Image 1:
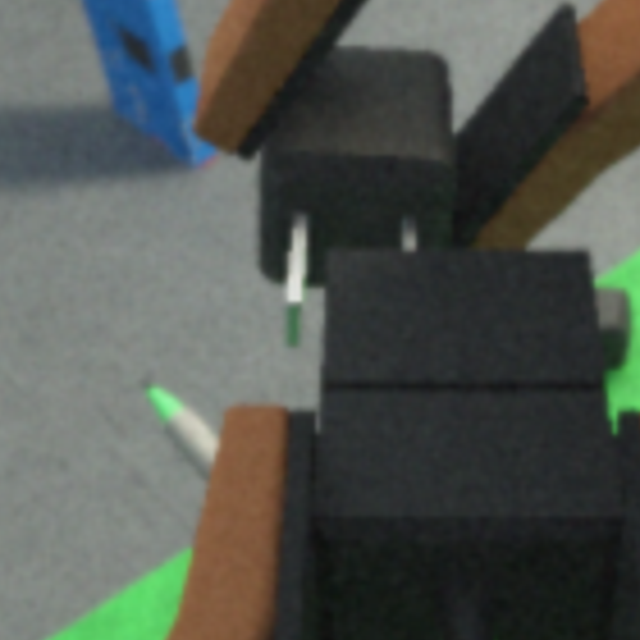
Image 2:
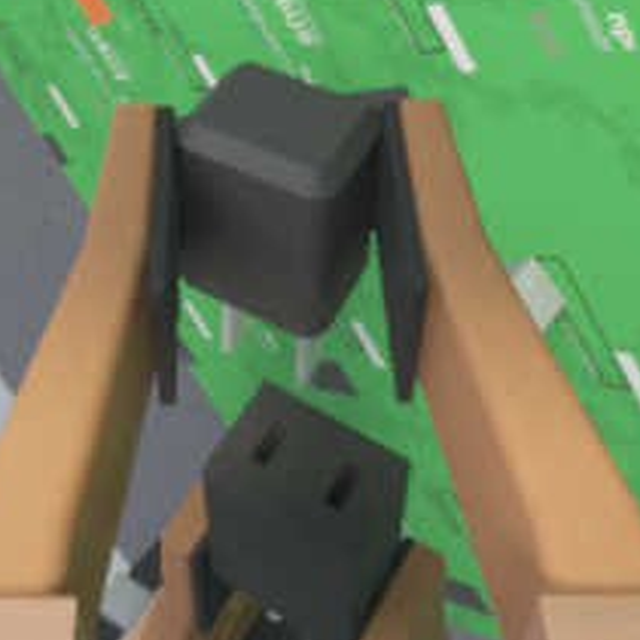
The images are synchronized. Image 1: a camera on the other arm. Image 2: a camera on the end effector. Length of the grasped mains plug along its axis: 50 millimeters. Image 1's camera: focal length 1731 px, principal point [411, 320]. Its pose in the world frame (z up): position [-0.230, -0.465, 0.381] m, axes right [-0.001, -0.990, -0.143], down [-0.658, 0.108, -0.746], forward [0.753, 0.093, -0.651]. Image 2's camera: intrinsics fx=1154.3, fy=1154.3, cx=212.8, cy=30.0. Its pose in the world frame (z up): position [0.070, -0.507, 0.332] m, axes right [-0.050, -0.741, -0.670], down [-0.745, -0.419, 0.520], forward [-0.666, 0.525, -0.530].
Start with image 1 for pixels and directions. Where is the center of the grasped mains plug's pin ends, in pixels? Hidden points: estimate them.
[350, 328]
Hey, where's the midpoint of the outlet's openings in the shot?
[457, 316]
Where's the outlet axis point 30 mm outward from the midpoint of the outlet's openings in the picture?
[452, 148]
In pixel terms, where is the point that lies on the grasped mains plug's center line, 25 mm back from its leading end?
[355, 205]
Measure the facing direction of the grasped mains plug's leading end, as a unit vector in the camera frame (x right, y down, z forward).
[0.00, 0.59, -0.80]
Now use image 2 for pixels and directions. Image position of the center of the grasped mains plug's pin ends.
[271, 355]
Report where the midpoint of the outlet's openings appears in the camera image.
[306, 463]
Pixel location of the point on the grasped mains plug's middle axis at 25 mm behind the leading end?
[275, 246]
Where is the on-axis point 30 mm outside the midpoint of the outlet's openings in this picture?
[307, 351]
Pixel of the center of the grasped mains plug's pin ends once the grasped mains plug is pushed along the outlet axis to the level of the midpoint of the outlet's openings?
[272, 383]
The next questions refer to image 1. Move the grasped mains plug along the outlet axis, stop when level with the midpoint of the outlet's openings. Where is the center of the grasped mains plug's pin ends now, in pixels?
[348, 379]
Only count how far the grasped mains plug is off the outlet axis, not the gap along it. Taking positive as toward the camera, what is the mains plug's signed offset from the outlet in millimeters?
-9 mm
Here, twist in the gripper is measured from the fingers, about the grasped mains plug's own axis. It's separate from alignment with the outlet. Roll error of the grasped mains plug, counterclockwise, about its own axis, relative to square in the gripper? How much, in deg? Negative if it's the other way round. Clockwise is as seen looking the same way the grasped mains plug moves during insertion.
-30
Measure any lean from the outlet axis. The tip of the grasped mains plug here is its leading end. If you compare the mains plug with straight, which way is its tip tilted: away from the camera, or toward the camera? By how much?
Toward the camera, 4 degrees
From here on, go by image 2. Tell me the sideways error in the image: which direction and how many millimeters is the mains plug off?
Left, 5 mm
